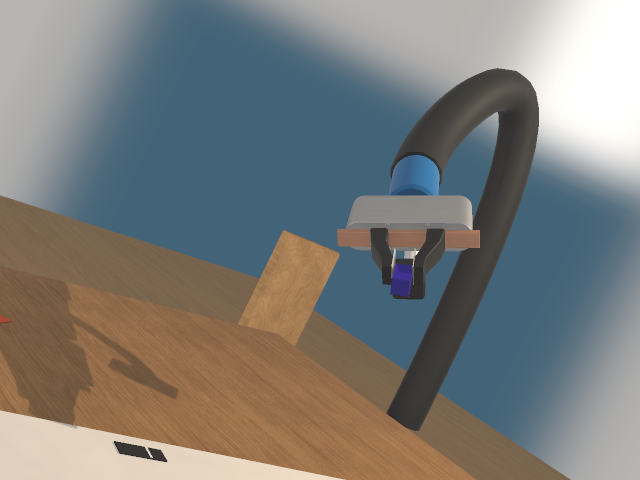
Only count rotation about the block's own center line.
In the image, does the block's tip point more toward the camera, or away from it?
Toward
